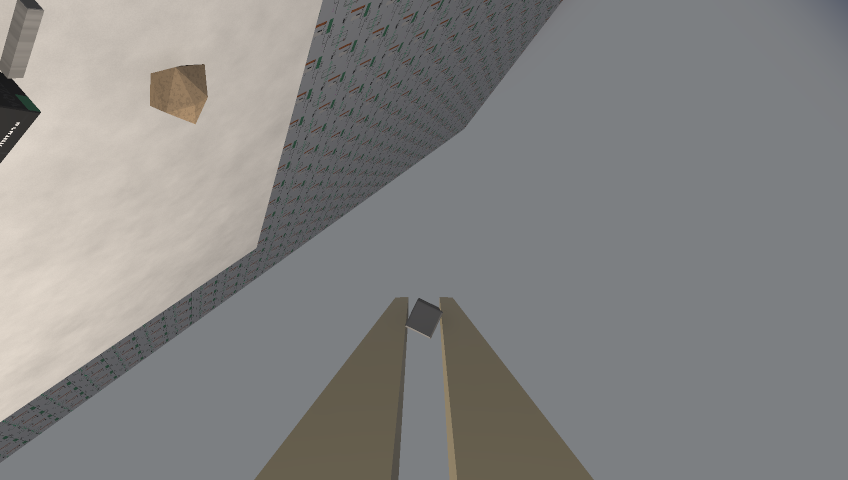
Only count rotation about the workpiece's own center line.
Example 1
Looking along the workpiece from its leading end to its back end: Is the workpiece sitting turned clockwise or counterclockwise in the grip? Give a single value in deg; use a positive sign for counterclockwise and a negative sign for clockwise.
25.8
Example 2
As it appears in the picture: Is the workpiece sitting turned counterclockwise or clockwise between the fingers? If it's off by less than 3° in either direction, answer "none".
clockwise
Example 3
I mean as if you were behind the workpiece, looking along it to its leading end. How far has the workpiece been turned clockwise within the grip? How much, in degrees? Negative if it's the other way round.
25.8
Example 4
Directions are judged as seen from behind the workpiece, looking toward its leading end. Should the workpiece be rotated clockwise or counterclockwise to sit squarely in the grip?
counterclockwise
